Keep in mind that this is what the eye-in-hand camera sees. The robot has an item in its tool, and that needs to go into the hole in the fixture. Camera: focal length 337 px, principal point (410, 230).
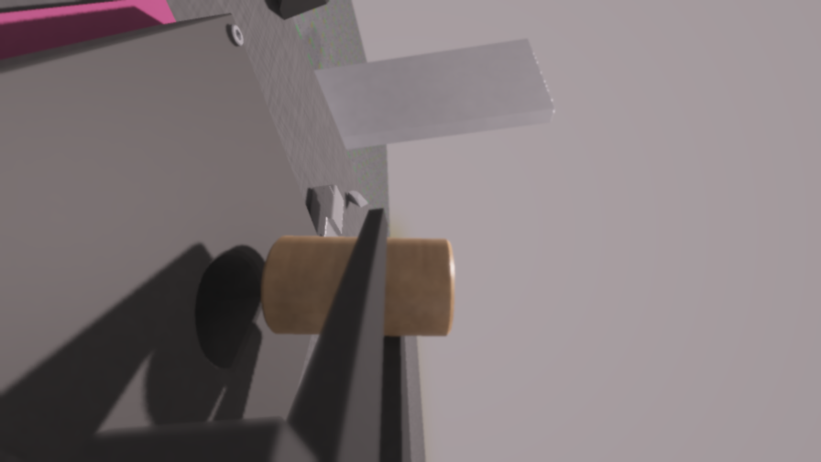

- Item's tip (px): (280, 283)
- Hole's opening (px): (237, 308)
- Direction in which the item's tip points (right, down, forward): [-1.00, -0.02, -0.01]
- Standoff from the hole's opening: 7.6 mm
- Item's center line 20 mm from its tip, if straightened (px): (348, 276)
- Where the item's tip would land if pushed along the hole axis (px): (254, 286)
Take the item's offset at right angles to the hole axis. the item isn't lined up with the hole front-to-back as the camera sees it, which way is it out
back, away from the camera
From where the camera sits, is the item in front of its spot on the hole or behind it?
behind
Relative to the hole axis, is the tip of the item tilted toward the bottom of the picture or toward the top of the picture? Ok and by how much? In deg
7 degrees up
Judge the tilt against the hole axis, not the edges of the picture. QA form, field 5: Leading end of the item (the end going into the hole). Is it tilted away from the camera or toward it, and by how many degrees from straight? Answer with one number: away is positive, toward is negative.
-6°
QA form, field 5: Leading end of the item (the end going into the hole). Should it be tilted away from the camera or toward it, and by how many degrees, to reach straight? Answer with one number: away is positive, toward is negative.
6°
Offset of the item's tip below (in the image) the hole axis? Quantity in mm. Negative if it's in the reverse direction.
-5.5
